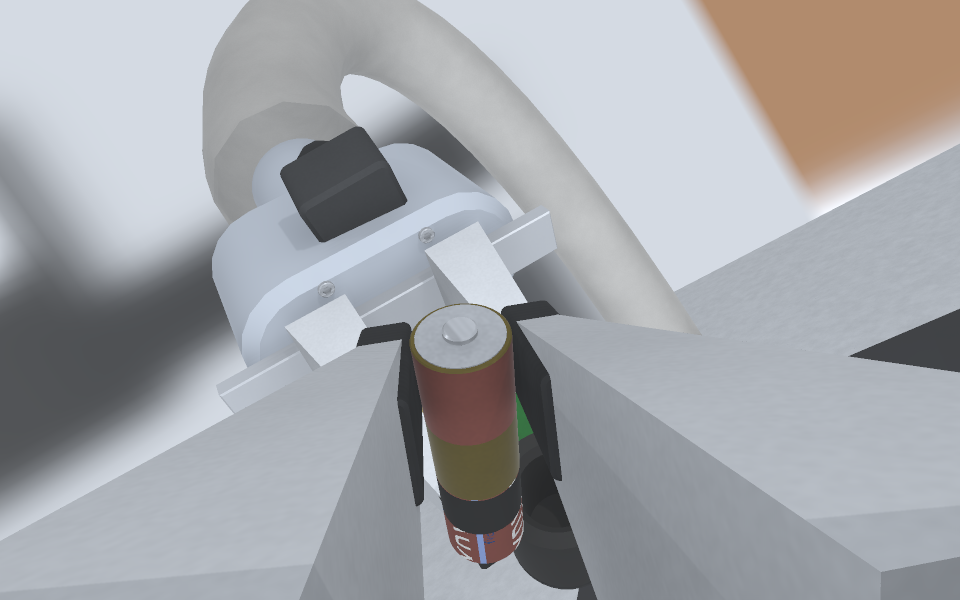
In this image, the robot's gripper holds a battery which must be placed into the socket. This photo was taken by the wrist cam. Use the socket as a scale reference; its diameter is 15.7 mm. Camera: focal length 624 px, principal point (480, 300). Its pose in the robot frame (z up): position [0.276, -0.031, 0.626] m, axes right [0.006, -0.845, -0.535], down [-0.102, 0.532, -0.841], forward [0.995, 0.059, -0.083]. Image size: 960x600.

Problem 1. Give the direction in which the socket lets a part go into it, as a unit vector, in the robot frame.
[0.68, 0.25, -0.69]
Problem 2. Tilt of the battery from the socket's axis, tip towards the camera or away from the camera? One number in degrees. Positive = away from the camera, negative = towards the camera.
-8.1
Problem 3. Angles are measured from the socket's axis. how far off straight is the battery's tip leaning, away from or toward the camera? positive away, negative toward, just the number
-8.1°
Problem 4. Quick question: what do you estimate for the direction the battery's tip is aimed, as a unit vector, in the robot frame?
[0.55, 0.38, -0.74]
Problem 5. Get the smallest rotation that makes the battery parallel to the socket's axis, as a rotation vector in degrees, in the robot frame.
[-5, -7, -7]
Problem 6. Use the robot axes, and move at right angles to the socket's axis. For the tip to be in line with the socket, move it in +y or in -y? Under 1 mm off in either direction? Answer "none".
-y
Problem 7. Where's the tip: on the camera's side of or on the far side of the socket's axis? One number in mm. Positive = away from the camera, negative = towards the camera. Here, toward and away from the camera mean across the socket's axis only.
-5
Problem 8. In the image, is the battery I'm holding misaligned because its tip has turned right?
No
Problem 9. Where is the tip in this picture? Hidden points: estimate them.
(485, 528)
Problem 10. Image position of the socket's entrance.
(556, 485)
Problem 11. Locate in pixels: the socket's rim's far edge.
(544, 450)
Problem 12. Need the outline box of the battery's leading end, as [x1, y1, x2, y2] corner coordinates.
[448, 495, 523, 564]
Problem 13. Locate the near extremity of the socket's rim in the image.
(569, 522)
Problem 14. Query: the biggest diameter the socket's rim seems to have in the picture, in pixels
80 px
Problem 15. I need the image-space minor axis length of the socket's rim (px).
75 px
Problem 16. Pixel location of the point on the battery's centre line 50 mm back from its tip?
(460, 334)
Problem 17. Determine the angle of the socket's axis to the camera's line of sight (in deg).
24.4°
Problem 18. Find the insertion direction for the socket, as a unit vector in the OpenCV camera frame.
[0.17, 0.65, 0.74]
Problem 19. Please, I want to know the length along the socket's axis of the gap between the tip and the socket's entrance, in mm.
1 mm
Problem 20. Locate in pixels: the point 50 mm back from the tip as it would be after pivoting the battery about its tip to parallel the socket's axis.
(423, 384)
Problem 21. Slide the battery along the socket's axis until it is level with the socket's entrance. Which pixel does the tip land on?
(486, 530)
